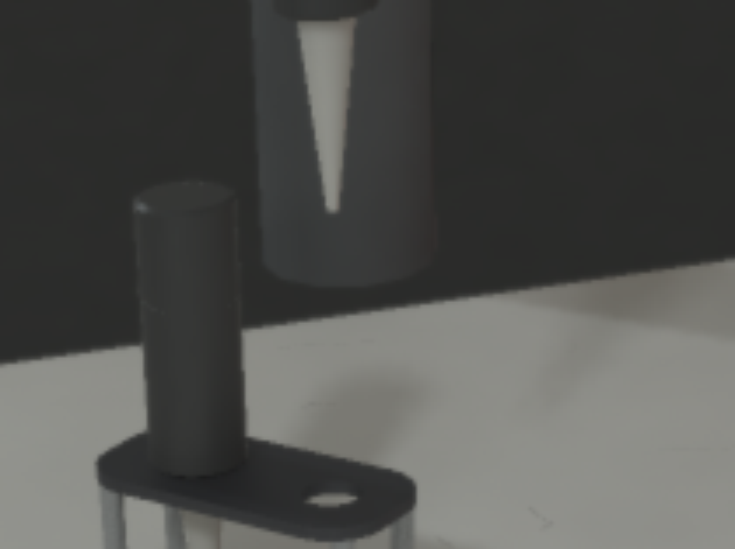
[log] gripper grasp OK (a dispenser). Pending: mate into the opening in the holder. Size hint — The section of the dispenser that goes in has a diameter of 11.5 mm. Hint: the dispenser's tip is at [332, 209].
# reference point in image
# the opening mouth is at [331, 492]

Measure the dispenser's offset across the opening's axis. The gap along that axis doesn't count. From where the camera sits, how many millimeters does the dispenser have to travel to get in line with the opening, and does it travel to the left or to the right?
2.3 mm, to the left
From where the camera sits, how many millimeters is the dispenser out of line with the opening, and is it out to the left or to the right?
2.3 mm, to the right
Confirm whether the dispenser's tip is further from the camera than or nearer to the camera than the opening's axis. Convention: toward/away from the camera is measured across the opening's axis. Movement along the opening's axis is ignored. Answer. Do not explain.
Further
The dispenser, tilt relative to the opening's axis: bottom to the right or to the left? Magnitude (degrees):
0°
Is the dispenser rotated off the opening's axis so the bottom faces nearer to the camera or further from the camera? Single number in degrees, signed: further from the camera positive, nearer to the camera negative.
0
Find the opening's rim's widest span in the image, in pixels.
61 px
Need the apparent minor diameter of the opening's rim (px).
24 px
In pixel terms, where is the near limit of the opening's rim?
[331, 505]
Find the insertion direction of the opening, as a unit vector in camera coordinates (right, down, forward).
[0.08, 0.90, 0.43]
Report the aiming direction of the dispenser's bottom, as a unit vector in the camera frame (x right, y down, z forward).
[0.08, 0.90, 0.43]
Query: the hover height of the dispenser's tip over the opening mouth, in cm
5.91 cm
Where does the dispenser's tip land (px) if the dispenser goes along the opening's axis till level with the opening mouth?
[342, 485]
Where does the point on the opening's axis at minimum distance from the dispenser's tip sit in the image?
[321, 216]
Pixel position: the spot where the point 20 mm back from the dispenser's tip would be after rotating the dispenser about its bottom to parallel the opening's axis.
[329, 111]
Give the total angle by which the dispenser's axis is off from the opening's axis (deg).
0°
